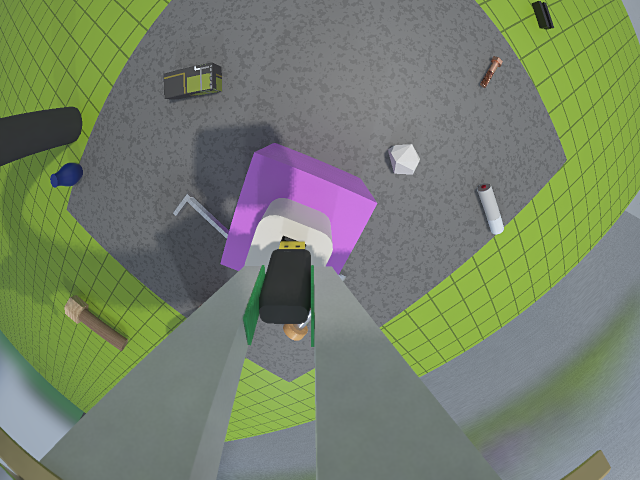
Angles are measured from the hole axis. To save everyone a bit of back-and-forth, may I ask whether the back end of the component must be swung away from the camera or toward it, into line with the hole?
Away
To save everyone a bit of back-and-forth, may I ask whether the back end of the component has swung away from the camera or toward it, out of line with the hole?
Toward
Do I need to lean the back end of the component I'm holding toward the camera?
No.
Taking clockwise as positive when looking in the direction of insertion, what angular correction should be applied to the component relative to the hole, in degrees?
23°
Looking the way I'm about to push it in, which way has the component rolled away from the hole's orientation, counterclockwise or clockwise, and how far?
Counterclockwise, 23°.
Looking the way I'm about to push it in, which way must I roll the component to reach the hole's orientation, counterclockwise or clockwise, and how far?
Clockwise, 23°.
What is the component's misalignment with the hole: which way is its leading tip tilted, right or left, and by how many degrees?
Left, 2 degrees
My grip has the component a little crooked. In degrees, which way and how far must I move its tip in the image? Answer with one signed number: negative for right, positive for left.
-2°
